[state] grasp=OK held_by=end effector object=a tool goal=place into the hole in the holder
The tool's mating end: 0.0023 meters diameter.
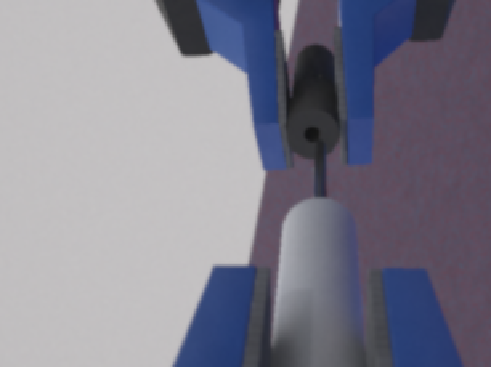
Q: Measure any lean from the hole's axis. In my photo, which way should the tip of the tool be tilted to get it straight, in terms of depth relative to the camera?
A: Away from the camera

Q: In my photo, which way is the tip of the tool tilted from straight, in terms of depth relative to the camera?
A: Toward the camera

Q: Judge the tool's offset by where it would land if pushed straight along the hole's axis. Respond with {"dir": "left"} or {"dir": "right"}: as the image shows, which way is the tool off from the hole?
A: {"dir": "right"}

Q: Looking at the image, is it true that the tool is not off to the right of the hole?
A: No

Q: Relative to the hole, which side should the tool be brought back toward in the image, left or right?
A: Left
